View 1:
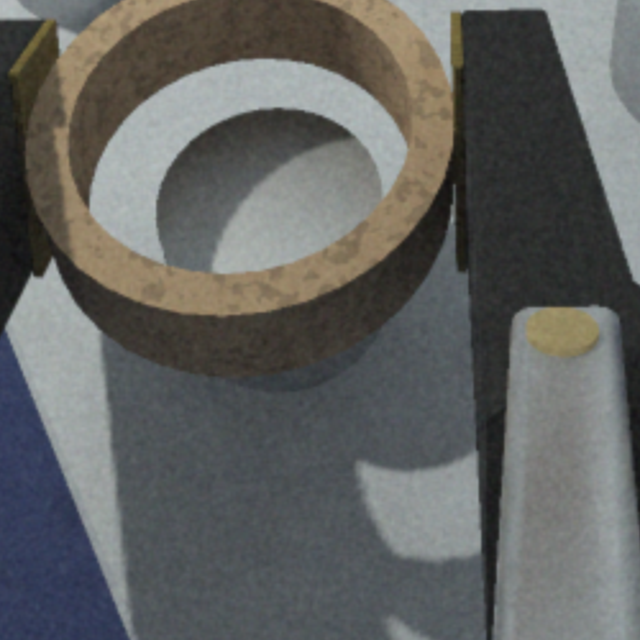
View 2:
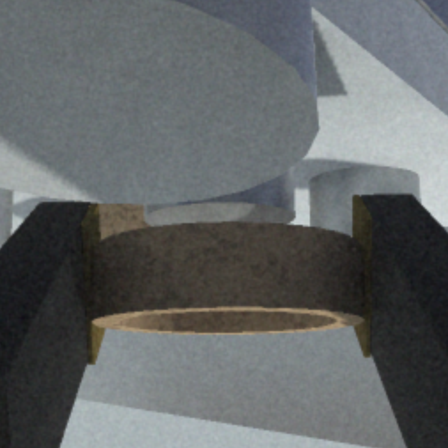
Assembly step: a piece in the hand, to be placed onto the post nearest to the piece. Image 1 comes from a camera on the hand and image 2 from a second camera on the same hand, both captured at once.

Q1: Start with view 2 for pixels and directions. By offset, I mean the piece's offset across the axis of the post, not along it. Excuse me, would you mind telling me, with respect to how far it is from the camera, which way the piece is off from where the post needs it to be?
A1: Too near the camera

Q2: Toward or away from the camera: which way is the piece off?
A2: Toward the camera

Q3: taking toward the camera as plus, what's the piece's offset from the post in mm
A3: +1.6 mm

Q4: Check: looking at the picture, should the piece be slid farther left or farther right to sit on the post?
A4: Farther left

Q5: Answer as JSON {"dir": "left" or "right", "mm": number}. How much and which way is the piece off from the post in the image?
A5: {"dir": "right", "mm": 1.2}
